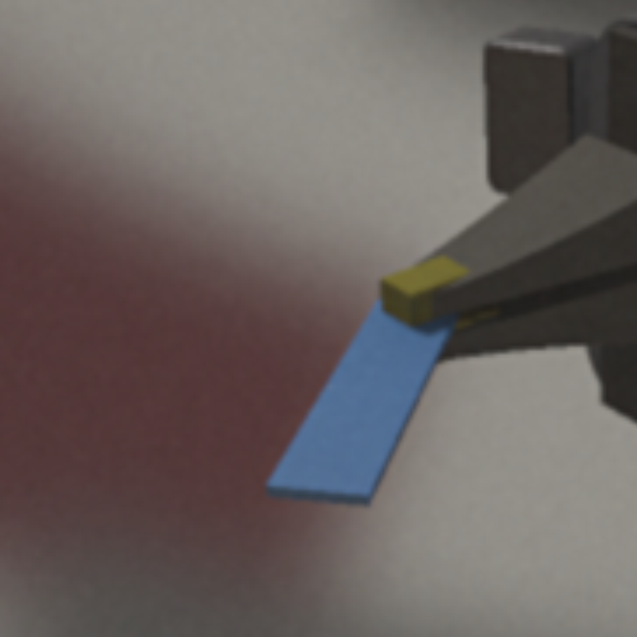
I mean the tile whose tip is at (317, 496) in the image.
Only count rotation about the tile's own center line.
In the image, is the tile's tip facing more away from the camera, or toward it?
Toward
